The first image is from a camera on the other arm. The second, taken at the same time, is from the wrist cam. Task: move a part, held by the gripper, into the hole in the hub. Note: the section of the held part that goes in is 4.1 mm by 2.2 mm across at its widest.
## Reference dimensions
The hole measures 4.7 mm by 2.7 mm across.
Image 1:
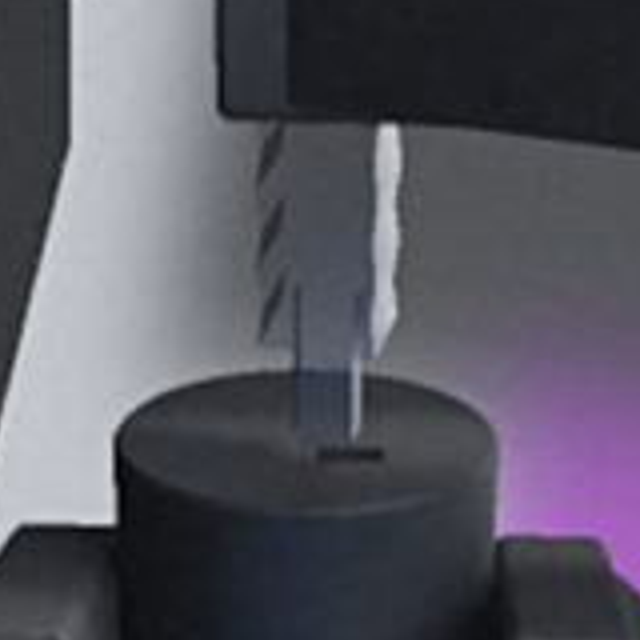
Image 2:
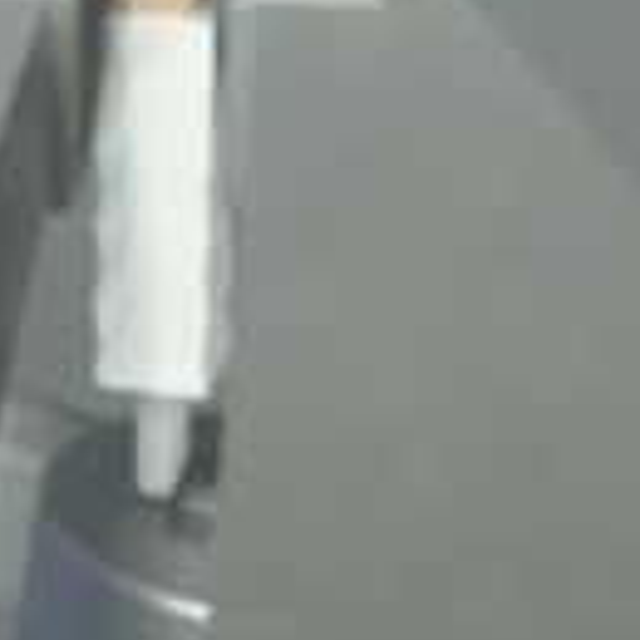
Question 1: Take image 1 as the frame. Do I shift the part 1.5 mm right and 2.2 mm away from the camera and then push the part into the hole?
No. Tilt the part's tail end 8° away from the camera, pivoting on its tip. Roll it 10° counterclockwise, as seen from its tail end. Then make that move, and slide it straight in.
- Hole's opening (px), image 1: (348, 454)
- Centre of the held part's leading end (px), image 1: (326, 442)
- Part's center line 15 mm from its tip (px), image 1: (328, 235)
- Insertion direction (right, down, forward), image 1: [-0.02, 0.88, 0.47]
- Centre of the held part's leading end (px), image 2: (161, 483)
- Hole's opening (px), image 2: (191, 522)
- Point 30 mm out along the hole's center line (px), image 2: (269, 81)
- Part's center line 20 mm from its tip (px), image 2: (167, 190)
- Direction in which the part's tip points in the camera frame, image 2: [-0.03, 0.95, 0.32]
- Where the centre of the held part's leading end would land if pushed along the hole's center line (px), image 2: (157, 506)
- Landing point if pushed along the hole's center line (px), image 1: (326, 465)
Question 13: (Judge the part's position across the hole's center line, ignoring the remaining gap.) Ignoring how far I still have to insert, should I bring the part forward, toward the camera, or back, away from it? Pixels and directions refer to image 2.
I should bring it forward.
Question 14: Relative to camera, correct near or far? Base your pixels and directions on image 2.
Near
